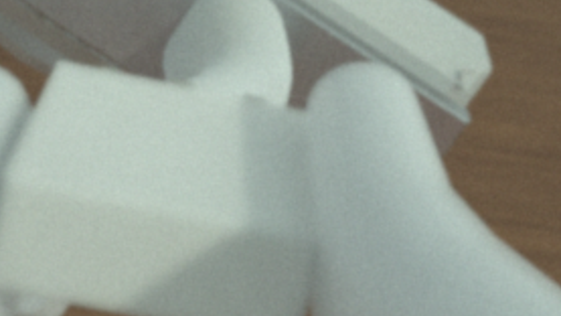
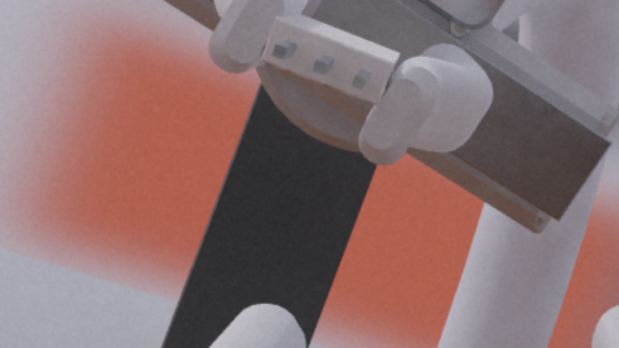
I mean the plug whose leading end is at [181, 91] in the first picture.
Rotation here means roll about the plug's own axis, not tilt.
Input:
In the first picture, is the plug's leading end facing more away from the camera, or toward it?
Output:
Away
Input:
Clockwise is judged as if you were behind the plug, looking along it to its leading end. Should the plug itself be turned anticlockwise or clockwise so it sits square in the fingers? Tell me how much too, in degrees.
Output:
Anticlockwise, 12°
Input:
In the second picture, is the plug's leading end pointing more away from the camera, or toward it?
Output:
Toward
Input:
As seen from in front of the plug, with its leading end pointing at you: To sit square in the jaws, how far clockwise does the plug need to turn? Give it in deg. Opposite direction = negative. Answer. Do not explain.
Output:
12
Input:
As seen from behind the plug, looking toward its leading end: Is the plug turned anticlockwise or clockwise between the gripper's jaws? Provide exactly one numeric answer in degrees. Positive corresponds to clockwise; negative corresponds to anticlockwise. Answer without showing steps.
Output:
12
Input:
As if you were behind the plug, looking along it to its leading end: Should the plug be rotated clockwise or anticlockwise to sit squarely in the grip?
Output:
Anticlockwise
